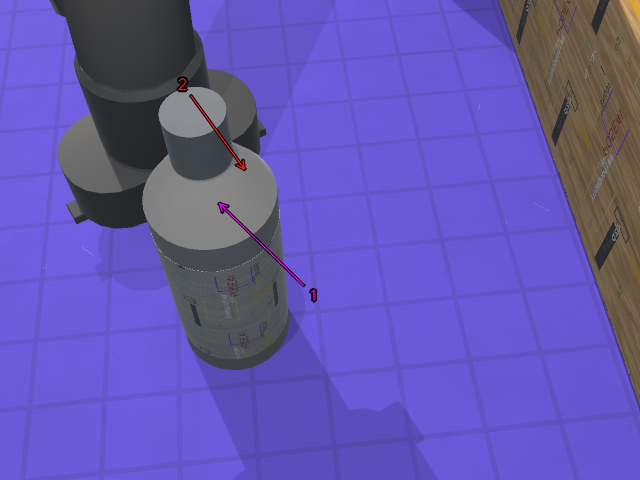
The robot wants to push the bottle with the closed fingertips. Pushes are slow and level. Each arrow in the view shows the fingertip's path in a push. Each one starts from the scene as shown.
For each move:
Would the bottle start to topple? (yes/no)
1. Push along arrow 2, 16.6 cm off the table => yes
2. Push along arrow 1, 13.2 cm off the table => yes
